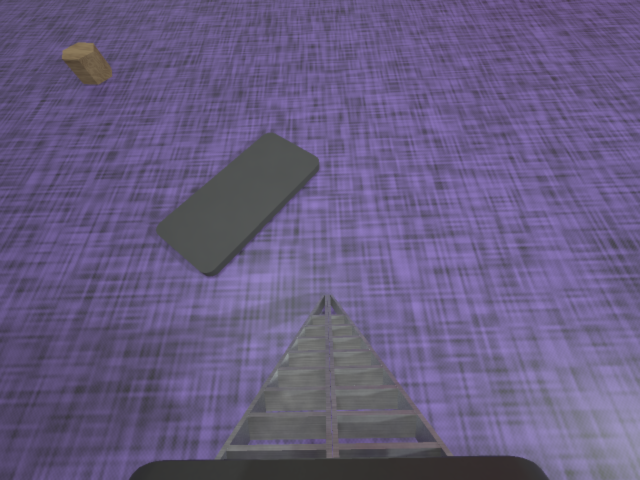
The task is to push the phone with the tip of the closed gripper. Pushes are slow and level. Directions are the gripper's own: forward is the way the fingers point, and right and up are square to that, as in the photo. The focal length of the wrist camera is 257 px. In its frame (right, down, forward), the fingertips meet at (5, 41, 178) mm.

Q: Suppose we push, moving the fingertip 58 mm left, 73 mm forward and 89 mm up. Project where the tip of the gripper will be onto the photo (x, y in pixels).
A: (258, 173)

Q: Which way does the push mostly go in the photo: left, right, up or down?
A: up

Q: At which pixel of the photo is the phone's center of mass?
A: (244, 195)

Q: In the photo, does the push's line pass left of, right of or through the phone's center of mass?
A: Right of it

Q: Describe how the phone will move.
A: It slides, and turns counterclockwise by about 30° (seen from above).

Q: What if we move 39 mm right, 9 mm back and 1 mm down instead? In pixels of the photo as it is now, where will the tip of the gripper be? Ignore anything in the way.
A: (388, 305)

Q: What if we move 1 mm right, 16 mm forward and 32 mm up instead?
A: (328, 248)
